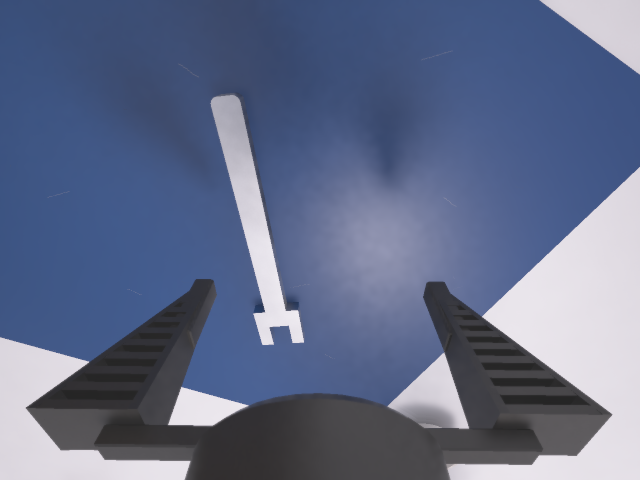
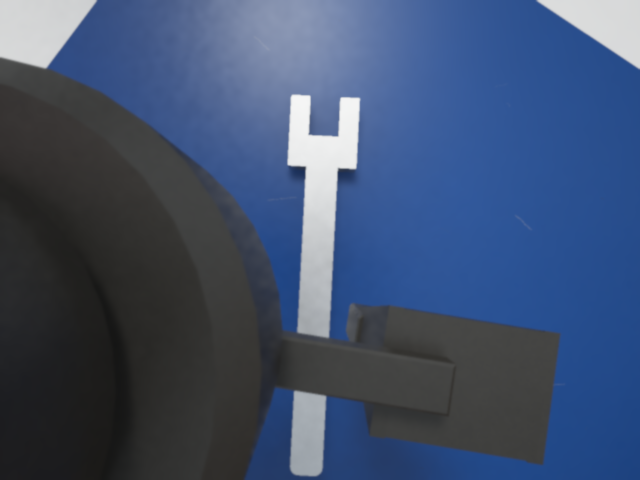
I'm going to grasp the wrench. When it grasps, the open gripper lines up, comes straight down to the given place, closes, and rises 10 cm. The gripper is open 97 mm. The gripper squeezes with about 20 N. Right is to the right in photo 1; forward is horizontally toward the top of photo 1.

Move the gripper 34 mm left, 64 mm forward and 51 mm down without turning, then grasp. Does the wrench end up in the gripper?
Yes.
